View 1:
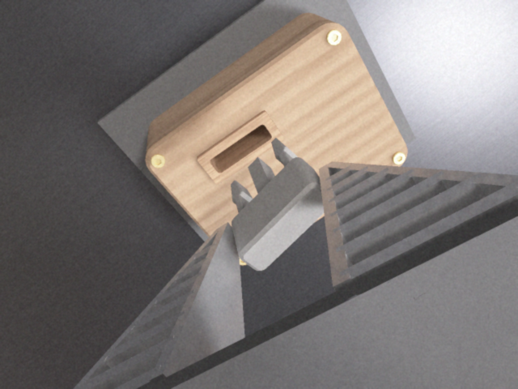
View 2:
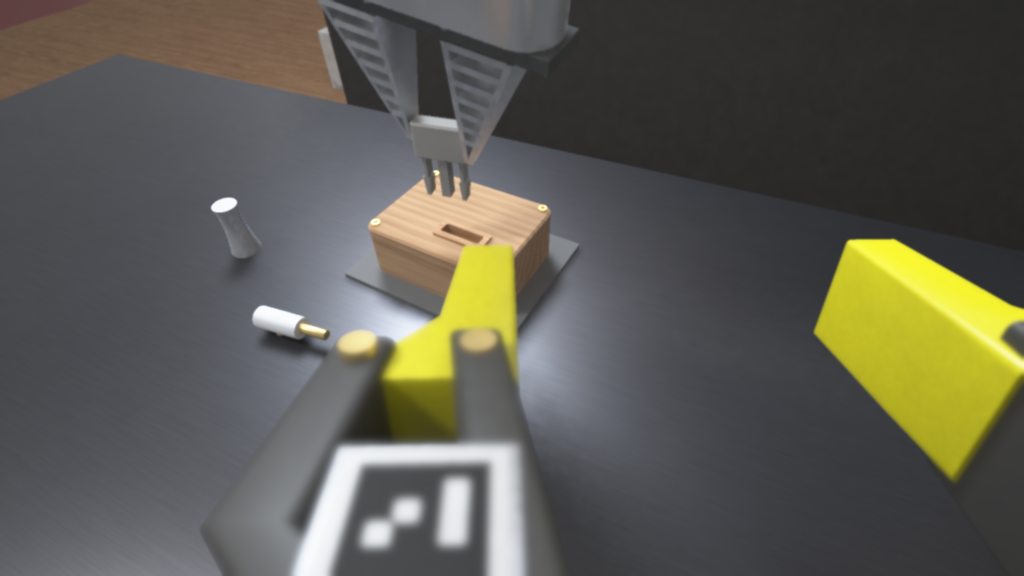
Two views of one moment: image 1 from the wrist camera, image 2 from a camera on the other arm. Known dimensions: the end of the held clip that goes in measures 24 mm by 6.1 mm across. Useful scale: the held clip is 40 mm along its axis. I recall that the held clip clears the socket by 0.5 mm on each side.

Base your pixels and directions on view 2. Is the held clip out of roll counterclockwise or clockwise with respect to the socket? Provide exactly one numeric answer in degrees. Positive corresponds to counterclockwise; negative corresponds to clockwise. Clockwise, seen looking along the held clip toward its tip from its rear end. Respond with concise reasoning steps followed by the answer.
Across its tip, its midline runs from (429, 190) to (468, 197)
Matched to the socket, that would run from (431, 188) to (466, 200)
So it's rolled about 13° counterclockwise
Answer: 13
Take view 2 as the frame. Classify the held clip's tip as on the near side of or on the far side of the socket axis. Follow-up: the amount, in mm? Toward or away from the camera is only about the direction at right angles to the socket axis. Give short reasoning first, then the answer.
View 2: tip at (448, 194), socket at (461, 233)
View 1: tip at (259, 166), socket at (240, 149)
Let g be the gap along the axis, d the offset away from view 2's camera, and s the offset to the right in view 2
s ≈ -4.4 mm
In view 2 it looks 20.6 mm out along the axis: 0.78 g + 0.63 d + 0.01 s = 20.6
In view 1 it looks 3.6 mm across the axis (right is positive): 0.8 d - 0.6 s = 3.6
Solving: g = 25.5 mm, d = 1.2 mm
Answer: 1.2 mm to the far side
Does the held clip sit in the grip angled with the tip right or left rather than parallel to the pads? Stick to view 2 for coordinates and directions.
right
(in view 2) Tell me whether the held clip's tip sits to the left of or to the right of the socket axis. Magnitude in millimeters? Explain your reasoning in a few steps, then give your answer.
Tip at (448, 194), socket at (461, 233)
Gap along the axis ≈ 25.5 mm
Pushed straight in, it lands at (453, 232)
Its miss has a component of 8.0 px left
Scale that way ≈ 1.83 px/mm
Offset = 8.0 / 1.83 = 4.4 mm
Answer: 4.4 mm left
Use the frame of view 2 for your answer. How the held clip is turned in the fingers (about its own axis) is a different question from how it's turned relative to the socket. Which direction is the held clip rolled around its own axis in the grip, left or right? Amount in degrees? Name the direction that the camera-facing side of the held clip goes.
12 deg right
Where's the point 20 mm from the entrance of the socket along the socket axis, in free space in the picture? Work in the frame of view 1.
(249, 171)
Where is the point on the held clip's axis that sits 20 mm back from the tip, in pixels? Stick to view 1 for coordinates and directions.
(271, 194)
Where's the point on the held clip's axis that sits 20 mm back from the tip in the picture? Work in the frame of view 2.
(444, 159)
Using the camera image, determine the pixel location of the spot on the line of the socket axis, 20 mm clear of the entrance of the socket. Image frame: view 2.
(458, 203)
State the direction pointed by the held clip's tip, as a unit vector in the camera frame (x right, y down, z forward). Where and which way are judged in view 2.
[0.02, 0.70, 0.71]
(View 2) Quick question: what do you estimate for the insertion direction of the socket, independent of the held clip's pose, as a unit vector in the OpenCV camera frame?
[0.02, 0.70, 0.71]
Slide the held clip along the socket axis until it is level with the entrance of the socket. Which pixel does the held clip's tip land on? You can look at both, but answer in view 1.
(247, 139)
